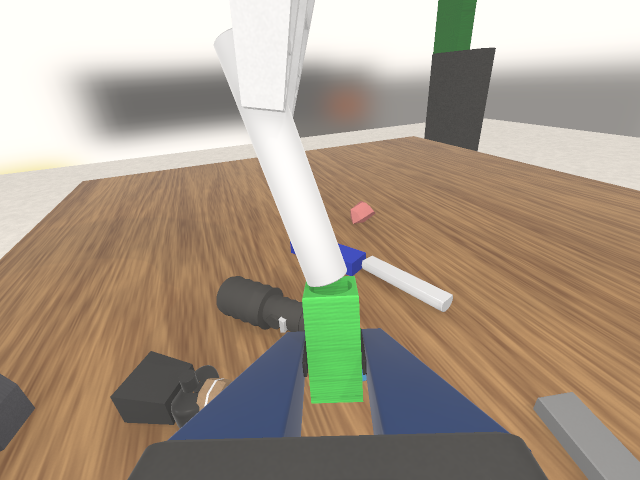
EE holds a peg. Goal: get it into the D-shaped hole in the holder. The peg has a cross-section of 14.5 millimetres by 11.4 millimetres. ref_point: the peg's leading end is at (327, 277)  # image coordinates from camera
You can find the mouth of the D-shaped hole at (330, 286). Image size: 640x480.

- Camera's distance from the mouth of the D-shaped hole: 10.8 cm
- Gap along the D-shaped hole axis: 2.4 mm
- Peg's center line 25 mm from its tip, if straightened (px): (322, 205)
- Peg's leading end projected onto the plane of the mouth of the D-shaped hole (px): (327, 283)
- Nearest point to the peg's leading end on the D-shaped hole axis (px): (330, 279)
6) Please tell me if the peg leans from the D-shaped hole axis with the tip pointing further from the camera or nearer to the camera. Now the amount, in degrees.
0°
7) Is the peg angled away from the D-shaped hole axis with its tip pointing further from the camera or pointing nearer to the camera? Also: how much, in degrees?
0°
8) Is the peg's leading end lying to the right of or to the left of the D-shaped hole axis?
Left
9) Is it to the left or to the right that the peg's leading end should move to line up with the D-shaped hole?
Right
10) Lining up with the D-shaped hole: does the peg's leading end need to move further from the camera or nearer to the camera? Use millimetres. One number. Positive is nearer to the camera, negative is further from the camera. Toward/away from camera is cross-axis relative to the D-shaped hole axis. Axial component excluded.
+2.3
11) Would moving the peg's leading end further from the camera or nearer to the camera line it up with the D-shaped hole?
Nearer
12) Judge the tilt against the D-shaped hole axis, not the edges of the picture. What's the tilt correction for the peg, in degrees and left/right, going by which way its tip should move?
16° left
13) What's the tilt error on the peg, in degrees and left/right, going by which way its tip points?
16° right
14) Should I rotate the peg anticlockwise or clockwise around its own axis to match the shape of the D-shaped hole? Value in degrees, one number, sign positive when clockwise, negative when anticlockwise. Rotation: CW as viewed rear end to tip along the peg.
+25
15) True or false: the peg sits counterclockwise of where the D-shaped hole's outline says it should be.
True.
